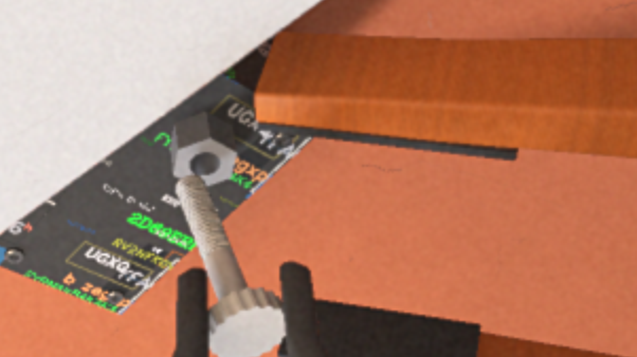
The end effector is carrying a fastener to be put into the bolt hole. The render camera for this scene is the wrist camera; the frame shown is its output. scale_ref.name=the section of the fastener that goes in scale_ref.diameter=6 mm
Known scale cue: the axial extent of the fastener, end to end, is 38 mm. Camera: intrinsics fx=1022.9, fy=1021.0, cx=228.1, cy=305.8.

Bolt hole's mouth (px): [204, 164]
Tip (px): [189, 185]
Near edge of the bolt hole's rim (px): [203, 152]
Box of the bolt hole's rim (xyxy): [188, 152, 220, 175]
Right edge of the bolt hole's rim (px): [220, 162]
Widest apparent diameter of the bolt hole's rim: 32 px
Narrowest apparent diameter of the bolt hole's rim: 23 px
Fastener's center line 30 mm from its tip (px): [235, 299]
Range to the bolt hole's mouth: 20.4 cm
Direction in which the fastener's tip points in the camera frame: [-0.29, -0.74, 0.61]
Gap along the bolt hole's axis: 6.2 mm
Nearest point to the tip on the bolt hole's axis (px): [208, 186]
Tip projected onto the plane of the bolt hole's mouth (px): [187, 163]
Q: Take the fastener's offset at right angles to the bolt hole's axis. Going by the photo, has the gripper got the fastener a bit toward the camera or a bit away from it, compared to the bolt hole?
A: A bit toward the camera, 0.9 mm.
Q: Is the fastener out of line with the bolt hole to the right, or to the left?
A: left
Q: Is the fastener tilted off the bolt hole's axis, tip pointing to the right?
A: No
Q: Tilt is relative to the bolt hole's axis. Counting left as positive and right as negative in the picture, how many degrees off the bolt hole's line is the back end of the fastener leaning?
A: -10°
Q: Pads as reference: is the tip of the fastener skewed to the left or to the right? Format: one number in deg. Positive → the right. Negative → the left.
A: -15
